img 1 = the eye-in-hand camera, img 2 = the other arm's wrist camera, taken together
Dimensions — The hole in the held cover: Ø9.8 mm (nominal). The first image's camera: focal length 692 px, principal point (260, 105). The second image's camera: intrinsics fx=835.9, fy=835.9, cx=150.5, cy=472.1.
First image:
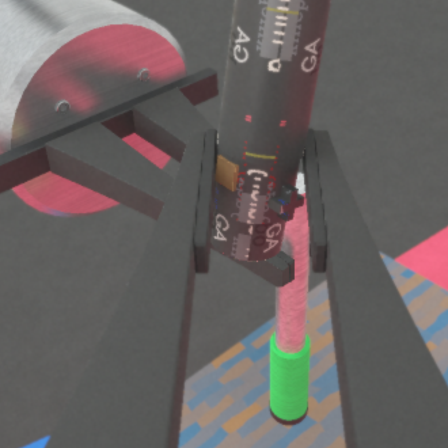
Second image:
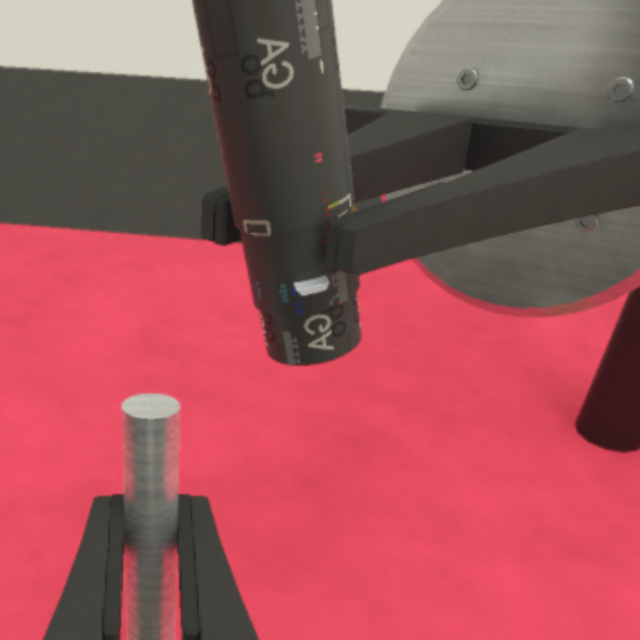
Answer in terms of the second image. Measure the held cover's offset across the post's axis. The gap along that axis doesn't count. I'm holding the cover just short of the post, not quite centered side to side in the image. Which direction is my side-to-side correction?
Leftward.

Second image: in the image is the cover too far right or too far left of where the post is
too far right

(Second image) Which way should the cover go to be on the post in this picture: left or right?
left

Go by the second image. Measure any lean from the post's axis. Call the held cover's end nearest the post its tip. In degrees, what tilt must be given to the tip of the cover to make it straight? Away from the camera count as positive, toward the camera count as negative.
-4°

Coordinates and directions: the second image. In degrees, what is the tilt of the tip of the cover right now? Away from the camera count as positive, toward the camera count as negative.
+4°

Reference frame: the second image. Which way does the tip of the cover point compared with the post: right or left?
Right

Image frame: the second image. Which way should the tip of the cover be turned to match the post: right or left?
Left

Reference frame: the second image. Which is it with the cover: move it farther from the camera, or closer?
Move it closer to the camera, 16 mm.
